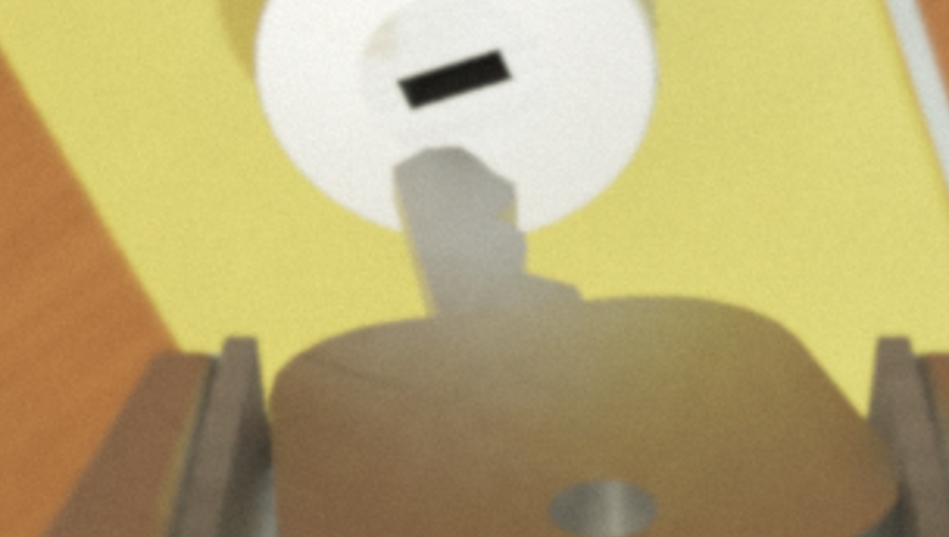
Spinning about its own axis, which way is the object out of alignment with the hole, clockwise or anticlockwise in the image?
It's out clockwise.

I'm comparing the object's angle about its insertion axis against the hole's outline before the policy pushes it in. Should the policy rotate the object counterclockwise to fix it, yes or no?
Yes.

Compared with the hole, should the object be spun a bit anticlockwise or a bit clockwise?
anticlockwise

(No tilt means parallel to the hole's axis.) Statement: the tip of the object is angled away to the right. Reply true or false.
false

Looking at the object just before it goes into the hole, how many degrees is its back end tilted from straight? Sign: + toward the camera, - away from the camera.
+19°

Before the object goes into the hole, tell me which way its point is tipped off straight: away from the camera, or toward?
Away
